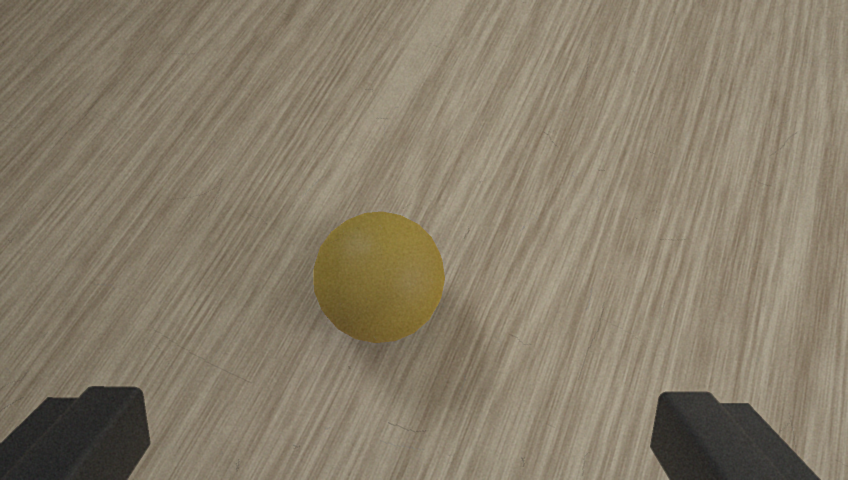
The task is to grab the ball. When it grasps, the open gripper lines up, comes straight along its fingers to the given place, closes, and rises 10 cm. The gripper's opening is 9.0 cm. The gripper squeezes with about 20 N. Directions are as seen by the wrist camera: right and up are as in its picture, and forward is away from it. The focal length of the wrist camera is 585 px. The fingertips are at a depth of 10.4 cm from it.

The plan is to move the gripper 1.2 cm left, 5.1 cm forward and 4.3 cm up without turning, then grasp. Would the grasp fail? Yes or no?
Yes

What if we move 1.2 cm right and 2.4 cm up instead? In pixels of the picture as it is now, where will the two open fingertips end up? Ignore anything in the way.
(215, 282) and (719, 289)

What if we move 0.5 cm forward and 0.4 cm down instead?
(159, 433) and (643, 436)

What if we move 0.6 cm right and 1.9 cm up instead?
(183, 309) and (687, 315)

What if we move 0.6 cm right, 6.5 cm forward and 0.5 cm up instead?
(276, 329) and (586, 332)
